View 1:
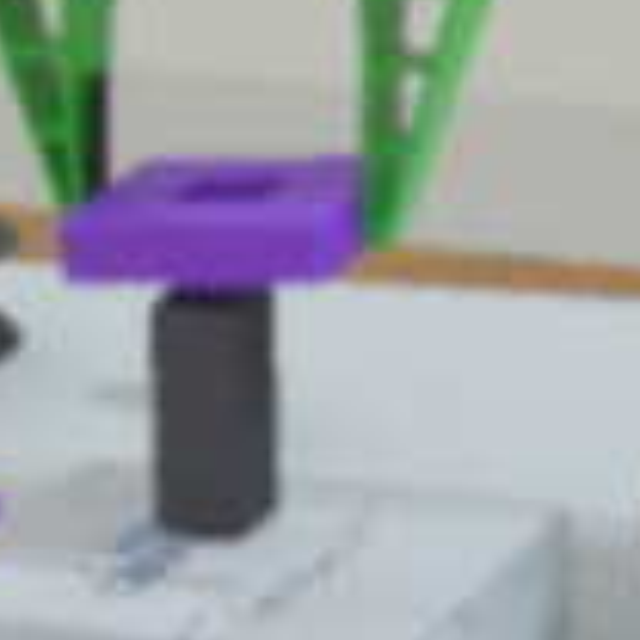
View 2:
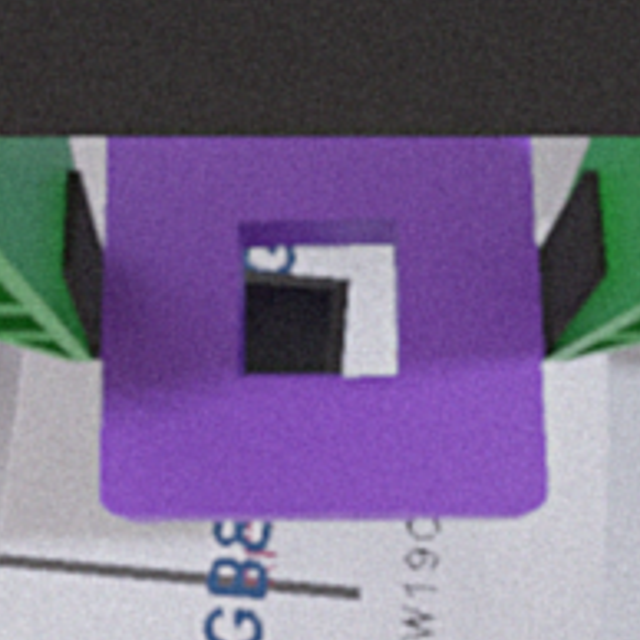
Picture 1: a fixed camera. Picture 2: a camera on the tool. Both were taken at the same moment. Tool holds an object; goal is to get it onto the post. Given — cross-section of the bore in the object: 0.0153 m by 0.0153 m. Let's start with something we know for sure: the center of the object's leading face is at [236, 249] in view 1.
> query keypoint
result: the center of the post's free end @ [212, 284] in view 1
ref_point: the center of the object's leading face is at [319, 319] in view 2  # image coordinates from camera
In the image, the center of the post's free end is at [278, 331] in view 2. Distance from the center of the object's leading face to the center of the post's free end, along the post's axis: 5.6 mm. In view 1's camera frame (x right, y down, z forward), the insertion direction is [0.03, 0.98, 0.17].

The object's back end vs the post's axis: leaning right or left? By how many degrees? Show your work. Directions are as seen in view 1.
Lower end at [236, 249]
10 mm back along its center line: [229, 184]
If it were straight, that would be at [234, 183]
The difference has a component of 4.7 px left
At about 6.74 px/mm, that's 4.7 / 6.74 = 0.7 mm
Its back end leans asin(0.7 / 10) = 4° that way, so its lower end points right
Answer: 4° left
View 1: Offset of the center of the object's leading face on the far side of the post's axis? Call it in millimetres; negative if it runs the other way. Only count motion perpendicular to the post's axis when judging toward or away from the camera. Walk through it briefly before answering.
View 1: lower end at [236, 249], post at [212, 284]
View 2: lower end at [319, 319], post at [278, 331]
Let g be the gap along the axis, d the offset away from view 1's camera, and s the offset to the right in view 1
s ≈ 3.7 mm
In view 1 it looks 5.1 mm out along the axis: 0.97 g + 0.24 d = 5.1
In view 2 it looks 1.6 mm out along the axis: 0.27 g + 0.89 d + 0.38 s = 1.6
Solving: g = 5.6 mm, d = -1.5 mm
Answer: -1.5
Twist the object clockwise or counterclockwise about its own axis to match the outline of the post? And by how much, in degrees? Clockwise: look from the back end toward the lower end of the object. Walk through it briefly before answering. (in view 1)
Across its lower end, its midline runs from [106, 250] to [369, 247]
Matched to the post, that would run from [111, 247] to [364, 251]
So it's rolled about 5° counterclockwise
Answer: 5° clockwise
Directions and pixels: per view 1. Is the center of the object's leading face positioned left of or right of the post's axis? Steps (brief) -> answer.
Lower end at [236, 249], post at [212, 284]
Gap along the axis ≈ 5.6 mm
Pushed straight on, it lands at [237, 285]
Its miss has a component of 25.1 px right
Scale that way ≈ 6.7 px/mm
Offset = 25.1 / 6.7 = 3.7 mm
Answer: Right
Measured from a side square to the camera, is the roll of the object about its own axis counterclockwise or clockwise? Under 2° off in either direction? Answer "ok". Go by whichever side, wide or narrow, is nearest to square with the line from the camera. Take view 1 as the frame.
Clockwise
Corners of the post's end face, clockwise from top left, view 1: [164, 289], [193, 273], [258, 278], [230, 295]
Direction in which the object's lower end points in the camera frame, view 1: [0.10, 0.98, 0.19]
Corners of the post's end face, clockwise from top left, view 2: [233, 279], [332, 288], [325, 385], [223, 376]
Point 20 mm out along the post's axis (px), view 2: [283, 273]
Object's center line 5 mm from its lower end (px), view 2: [318, 307]
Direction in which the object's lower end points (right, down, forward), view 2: [0.07, 0.20, 0.98]
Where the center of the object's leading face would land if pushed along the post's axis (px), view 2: [316, 333]
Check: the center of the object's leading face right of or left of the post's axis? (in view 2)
Right
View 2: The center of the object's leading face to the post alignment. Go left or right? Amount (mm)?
4.0 mm left
